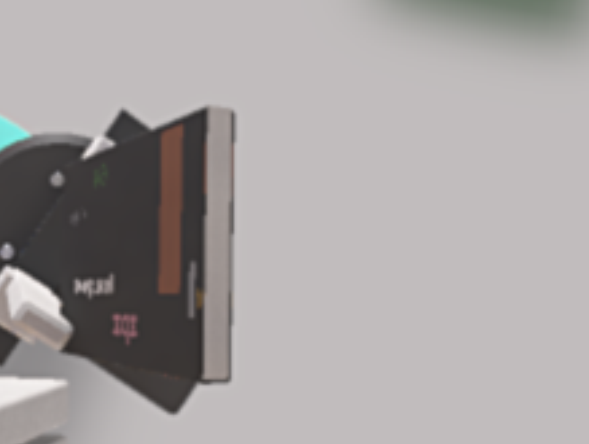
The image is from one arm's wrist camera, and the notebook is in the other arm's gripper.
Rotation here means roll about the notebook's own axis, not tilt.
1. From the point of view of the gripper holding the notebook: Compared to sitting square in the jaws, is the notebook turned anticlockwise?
no
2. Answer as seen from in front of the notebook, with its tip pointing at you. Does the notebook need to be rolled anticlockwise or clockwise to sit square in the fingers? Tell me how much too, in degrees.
31° clockwise
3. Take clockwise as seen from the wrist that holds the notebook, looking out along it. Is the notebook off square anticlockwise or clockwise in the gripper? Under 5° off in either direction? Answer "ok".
clockwise
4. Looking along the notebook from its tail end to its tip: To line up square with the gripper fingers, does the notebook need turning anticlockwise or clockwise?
anticlockwise
